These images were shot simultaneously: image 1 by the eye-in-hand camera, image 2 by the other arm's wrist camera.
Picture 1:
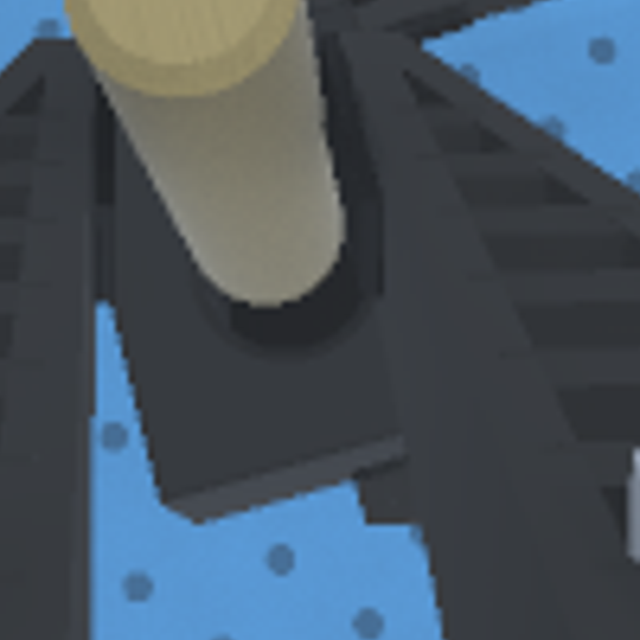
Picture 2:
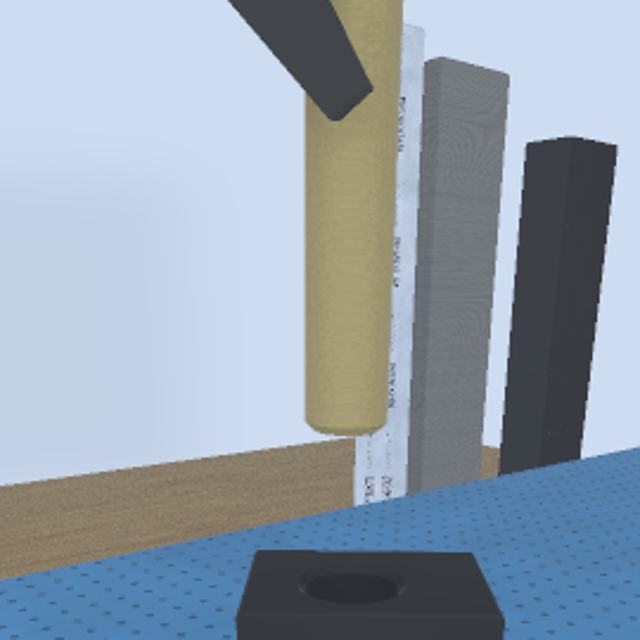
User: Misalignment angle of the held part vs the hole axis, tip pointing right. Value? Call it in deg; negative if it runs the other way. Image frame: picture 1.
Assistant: 0
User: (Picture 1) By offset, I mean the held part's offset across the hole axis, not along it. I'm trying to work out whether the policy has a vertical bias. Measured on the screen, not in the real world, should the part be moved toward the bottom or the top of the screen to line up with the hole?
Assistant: Top
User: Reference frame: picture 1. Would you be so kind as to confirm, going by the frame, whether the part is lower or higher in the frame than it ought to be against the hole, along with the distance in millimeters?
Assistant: Lower, 2 mm
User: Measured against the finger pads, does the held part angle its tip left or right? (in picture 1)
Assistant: right
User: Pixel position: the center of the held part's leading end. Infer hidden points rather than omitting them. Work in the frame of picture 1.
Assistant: x=266, y=228
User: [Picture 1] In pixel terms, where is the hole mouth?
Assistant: x=284, y=261
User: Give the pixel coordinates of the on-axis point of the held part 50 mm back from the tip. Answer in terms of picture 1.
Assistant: x=218, y=90
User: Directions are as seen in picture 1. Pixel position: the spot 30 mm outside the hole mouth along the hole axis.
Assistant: x=263, y=204
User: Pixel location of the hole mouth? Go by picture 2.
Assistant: x=352, y=582
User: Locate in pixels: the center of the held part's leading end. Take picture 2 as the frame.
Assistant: x=346, y=429
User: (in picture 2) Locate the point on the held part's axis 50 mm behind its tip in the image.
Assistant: x=352, y=70
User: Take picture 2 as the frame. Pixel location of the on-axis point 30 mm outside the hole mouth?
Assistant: x=355, y=409
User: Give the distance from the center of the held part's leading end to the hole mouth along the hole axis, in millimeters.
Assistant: 27 mm
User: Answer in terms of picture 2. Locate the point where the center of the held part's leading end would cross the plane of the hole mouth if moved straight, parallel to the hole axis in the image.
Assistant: x=343, y=581
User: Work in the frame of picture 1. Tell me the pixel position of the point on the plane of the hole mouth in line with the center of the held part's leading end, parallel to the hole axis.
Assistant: x=284, y=277
